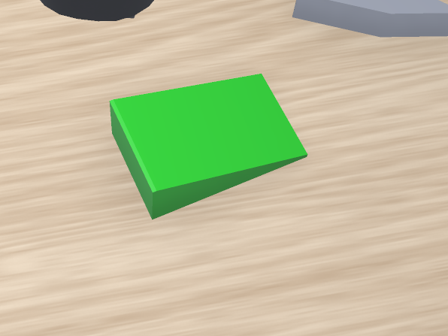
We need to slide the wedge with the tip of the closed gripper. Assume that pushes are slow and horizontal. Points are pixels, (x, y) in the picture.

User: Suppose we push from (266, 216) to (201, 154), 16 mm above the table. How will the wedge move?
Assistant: It slides along with almost no turn.
